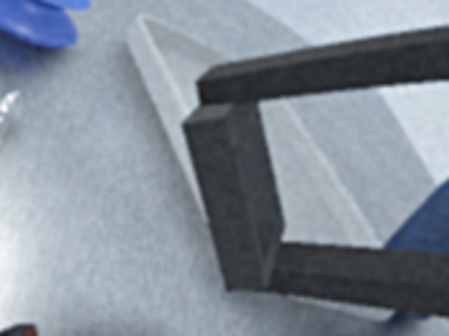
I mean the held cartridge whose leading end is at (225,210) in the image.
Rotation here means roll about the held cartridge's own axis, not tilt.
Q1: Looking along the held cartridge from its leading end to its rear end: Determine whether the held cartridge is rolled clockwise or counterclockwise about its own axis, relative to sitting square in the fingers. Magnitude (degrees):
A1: counterclockwise, 6.3°
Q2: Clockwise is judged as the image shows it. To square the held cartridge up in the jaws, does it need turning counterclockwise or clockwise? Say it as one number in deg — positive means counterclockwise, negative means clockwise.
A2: -6.3
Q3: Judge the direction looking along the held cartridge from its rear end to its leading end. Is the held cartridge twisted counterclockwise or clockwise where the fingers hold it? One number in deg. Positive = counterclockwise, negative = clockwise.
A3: -6.3
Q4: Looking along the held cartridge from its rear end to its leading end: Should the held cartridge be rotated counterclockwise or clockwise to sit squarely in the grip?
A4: counterclockwise
